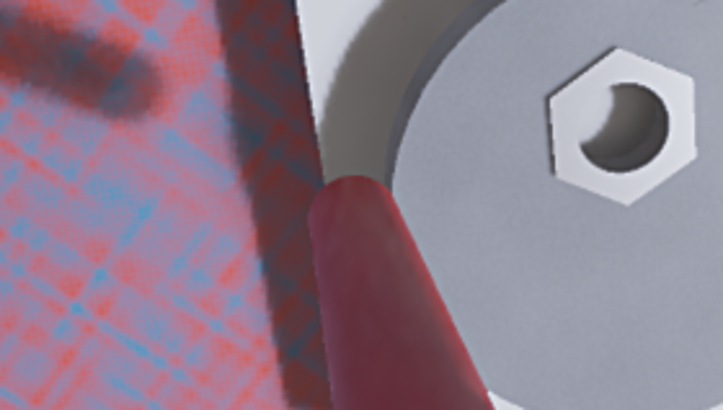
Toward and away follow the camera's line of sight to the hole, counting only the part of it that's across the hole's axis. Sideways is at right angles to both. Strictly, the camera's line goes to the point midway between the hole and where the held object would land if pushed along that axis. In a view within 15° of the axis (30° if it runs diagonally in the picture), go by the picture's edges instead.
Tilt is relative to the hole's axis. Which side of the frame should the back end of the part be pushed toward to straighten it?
Left
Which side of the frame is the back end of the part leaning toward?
Right
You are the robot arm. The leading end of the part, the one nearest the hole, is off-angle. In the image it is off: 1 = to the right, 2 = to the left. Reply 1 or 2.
2
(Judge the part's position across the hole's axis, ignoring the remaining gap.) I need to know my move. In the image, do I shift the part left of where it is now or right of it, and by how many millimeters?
Right of it, 49.8 mm
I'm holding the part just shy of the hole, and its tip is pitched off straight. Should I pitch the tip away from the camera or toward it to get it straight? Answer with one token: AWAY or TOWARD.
TOWARD
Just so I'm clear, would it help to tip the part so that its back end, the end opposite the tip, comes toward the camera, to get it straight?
No
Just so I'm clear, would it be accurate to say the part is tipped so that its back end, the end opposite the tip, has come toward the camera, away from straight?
Yes
